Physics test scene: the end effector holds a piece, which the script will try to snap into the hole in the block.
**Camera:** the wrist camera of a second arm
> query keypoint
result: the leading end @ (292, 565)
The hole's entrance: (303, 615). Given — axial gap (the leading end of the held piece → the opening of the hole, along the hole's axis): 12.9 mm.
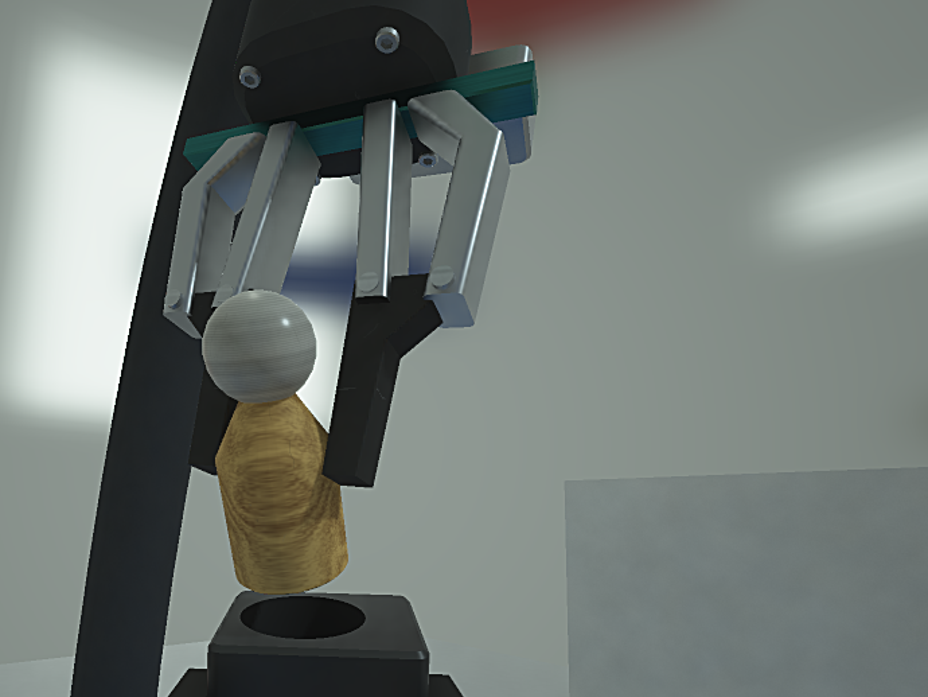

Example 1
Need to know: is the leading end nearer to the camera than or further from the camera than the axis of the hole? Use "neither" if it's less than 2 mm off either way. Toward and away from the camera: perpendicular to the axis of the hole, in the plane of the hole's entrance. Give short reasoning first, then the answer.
Leading end at (292, 565), hole at (303, 615)
Gap along the axis ≈ 12.9 mm
Pushed straight in, it lands at (291, 622)
Its miss has a component of 7.5 px nearer to the camera
Scale that way ≈ 1.53 px/mm
Offset = 7.5 / 1.53 = 4.9 mm
Answer: Nearer

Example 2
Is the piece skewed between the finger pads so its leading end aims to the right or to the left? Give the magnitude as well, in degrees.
1° right

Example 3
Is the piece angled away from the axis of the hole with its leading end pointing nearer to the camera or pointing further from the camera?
Further

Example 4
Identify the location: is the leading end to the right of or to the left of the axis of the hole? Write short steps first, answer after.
Leading end at (292, 565), hole at (303, 615)
Gap along the axis ≈ 12.9 mm
Pushed straight in, it lands at (291, 622)
Its miss has a component of 11.8 px to the left
Scale that way ≈ 4.41 px/mm
Offset = 11.8 / 4.41 = 2.7 mm
Answer: Left

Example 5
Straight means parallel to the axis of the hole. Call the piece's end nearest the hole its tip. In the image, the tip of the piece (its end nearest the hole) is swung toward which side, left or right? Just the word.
right

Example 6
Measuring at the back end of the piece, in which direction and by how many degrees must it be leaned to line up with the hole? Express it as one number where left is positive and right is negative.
-9°

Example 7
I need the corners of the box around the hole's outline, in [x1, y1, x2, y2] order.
[240, 596, 365, 639]

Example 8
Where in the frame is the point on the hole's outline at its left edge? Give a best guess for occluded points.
(240, 614)

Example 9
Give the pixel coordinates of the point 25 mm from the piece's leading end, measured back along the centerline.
(276, 458)

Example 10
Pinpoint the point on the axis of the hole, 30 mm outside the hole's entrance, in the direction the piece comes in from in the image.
(305, 486)

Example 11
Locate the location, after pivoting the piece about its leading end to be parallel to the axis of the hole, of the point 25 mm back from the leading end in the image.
(294, 452)

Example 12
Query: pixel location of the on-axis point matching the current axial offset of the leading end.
(304, 560)
